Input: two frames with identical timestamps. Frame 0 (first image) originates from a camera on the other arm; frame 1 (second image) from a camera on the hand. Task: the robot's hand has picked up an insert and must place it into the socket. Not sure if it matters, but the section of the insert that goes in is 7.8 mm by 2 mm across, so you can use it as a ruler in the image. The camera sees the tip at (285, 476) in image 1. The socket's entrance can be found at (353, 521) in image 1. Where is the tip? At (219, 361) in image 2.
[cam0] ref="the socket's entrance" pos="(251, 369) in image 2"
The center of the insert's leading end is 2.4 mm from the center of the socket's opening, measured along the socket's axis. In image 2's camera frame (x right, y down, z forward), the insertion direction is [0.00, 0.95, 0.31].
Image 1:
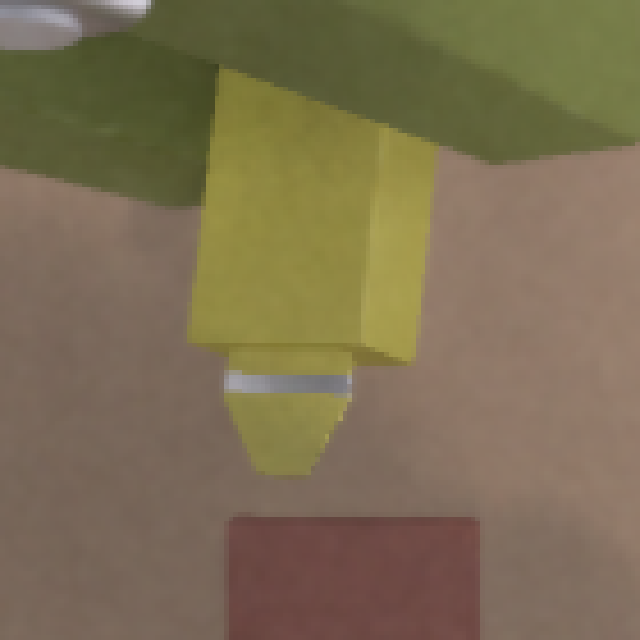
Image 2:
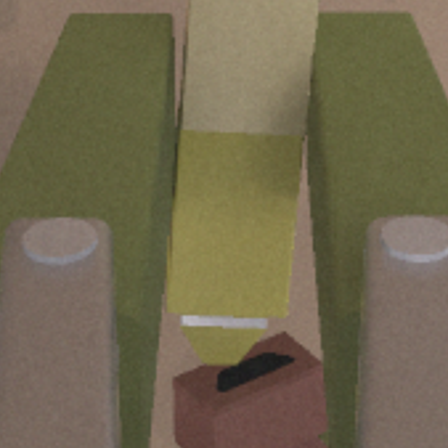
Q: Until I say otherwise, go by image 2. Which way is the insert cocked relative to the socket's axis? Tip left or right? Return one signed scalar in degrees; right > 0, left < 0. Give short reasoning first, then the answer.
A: Tip at (219, 361)
30 mm back along its center line: (246, 57)
If it were straight, that would be at (214, 64)
The difference has a component of 31.5 px right
At about 11.54 px/mm, that's 31.5 / 11.54 = 2.7 mm
Its tail end leans asin(2.7 / 30) = 5° that way, so its tip points left
=> -5

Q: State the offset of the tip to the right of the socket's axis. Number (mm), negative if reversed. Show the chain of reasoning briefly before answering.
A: Tip at (219, 361), socket at (251, 369)
Gap along the axis ≈ 2.4 mm
Pushed straight in, it lands at (219, 383)
Its miss has a component of 31.4 px left
Scale that way ≈ 10.68 px/mm
Offset = 31.4 / 10.68 = 2.9 mm
=> -2.9

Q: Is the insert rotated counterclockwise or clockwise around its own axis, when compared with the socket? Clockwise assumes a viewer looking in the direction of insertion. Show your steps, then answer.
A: Across its tip, its midline runs from (202, 361) to (236, 362)
Matched to the socket, that would run from (205, 366) to (233, 357)
So it's rolled about 31° clockwise
=> Clockwise

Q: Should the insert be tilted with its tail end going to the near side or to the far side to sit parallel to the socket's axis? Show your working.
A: Tip at (219, 361)
30 mm back along its center line: (246, 57)
If it were straight, that would be at (214, 64)
The difference has a component of 8.3 px to the far side
At about 4.79 px/mm, that's 8.3 / 4.79 = 1.7 mm
Its tail end leans asin(1.7 / 30) = 3° that way, so its tip points to the near side
=> Near side

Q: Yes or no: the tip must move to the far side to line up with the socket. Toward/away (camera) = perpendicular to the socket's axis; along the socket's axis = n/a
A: Yes
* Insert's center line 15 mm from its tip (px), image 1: (317, 197)
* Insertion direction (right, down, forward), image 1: [0.00, 0.99, -0.10]
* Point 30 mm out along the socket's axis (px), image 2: (248, 79)
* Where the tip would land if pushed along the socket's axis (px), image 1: (285, 521)

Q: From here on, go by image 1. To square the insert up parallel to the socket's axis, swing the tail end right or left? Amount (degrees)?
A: Left, 6 degrees

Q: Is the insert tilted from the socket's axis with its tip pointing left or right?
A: Left
